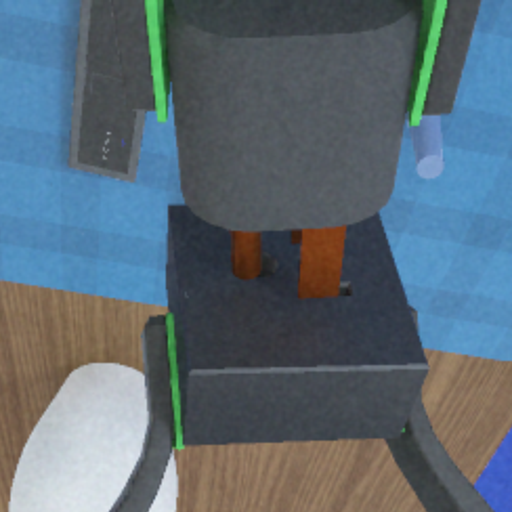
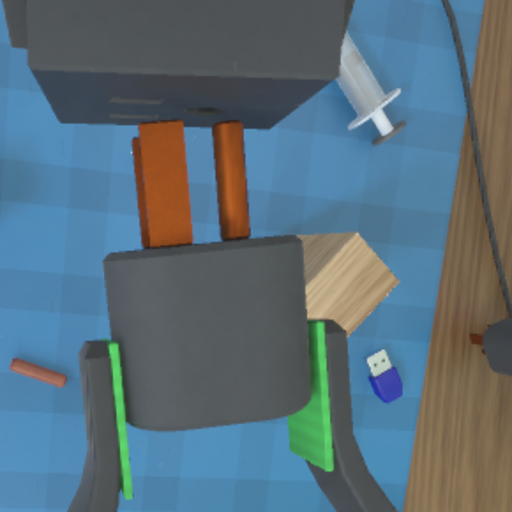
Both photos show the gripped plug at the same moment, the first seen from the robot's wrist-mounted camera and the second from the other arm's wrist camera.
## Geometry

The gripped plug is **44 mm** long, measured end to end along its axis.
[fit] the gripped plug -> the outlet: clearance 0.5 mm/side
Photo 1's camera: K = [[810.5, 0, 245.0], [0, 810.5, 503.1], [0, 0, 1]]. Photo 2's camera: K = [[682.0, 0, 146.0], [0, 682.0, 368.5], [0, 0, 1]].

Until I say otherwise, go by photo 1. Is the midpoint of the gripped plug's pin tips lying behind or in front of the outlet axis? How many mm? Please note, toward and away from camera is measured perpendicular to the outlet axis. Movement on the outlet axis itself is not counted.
In front, 5.6 mm
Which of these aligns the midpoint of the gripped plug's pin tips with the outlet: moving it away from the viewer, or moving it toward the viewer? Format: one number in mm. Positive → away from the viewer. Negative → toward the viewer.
5.6
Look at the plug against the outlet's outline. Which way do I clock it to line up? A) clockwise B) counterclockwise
B
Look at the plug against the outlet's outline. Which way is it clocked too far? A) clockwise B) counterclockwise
A
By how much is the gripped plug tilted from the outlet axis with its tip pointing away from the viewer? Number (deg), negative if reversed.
2
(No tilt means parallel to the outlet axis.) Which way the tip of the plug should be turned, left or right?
It should be turned to the left.
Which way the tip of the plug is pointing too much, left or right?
It points too much to the right.
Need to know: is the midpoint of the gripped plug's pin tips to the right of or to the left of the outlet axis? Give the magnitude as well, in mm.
Left, 1.5 mm
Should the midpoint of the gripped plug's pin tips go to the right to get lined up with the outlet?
Yes
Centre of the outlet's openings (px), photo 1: (292, 263)
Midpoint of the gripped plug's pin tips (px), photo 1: (282, 269)
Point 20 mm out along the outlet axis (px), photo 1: (314, 158)
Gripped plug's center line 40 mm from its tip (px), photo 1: (290, 17)
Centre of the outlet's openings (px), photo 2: (167, 110)
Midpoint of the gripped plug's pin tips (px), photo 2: (188, 125)
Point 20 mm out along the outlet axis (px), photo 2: (163, 239)
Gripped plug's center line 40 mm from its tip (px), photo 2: (210, 383)
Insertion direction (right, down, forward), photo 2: [0.02, -0.98, -0.18]
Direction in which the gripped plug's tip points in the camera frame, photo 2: [-0.10, -0.98, -0.18]
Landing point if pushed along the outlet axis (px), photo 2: (189, 104)
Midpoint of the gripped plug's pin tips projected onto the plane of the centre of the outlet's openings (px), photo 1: (279, 283)
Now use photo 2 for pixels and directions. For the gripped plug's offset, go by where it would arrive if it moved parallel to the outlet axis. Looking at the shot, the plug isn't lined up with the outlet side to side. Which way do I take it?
Left
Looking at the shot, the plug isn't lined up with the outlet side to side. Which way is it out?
Right
